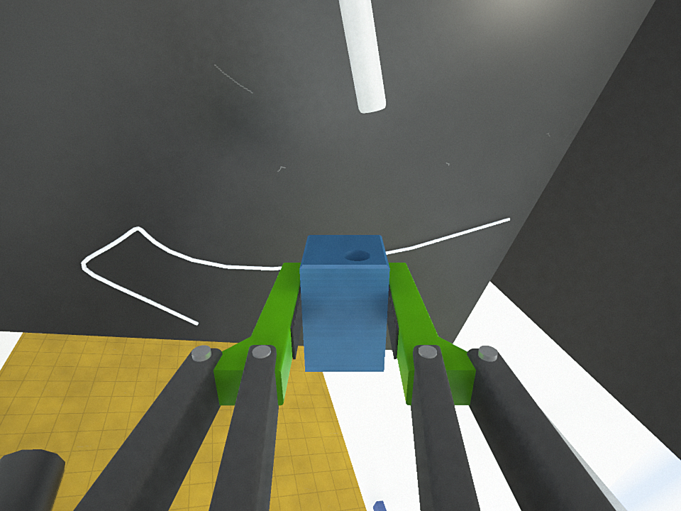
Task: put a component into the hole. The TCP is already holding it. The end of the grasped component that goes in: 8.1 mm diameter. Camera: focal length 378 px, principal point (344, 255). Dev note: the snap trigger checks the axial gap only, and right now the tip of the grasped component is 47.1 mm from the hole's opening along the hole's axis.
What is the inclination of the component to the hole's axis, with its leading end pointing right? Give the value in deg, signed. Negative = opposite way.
12

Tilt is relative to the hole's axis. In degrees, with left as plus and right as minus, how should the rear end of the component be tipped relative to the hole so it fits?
-12°

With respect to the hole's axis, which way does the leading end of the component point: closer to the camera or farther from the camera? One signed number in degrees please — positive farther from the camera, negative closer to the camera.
6

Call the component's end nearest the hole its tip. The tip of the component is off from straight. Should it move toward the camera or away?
toward

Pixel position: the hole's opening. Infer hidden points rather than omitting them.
(356, 255)

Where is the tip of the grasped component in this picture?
(372, 109)

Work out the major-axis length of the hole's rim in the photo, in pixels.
27 px

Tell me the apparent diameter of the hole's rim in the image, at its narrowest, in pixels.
11 px

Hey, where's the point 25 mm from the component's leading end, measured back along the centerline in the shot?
(356, 10)

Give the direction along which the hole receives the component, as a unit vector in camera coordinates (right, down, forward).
[0.00, 0.91, 0.41]

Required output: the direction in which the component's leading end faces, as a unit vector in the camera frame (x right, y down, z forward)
[0.21, 0.85, 0.48]

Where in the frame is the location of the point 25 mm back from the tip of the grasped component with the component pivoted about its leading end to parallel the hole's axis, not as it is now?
(375, 9)

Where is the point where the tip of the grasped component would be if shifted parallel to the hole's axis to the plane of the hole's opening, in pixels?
(368, 255)

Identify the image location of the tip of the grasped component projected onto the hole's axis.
(358, 109)

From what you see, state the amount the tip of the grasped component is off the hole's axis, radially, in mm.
4 mm
